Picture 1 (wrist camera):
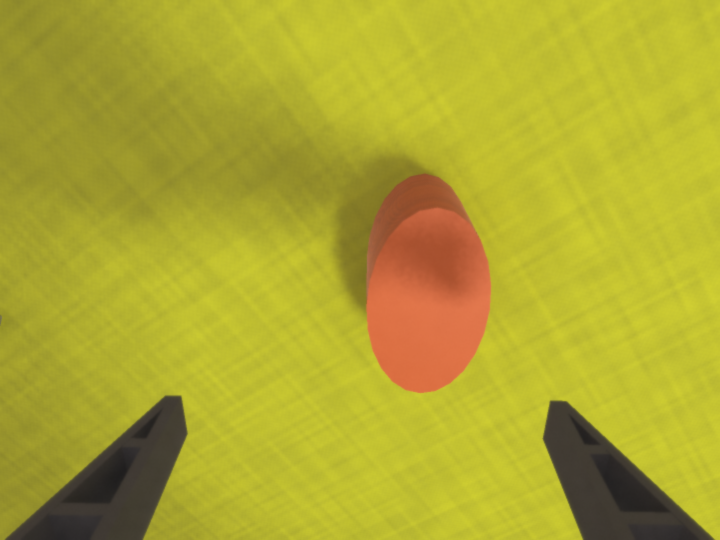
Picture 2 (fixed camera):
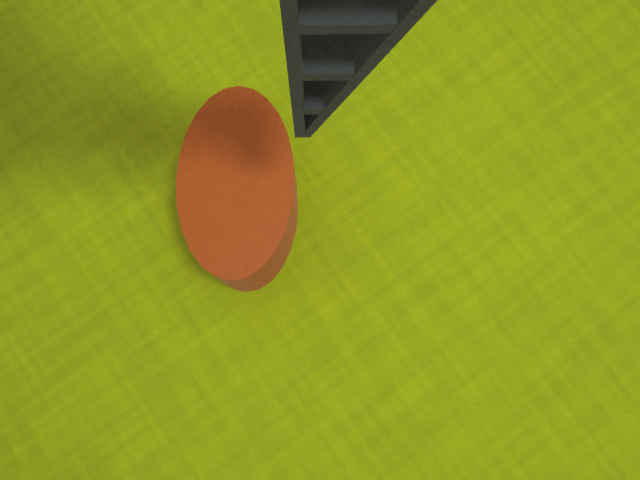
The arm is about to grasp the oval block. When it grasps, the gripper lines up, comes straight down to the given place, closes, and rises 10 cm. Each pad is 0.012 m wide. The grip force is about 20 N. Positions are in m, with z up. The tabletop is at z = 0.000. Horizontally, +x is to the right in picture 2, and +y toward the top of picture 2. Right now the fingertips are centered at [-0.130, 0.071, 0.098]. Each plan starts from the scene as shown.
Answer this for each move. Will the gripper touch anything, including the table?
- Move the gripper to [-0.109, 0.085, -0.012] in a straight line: Yes
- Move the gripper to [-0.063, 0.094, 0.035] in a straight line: Yes
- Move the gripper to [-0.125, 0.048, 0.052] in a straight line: No
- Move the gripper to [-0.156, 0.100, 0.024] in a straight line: Yes
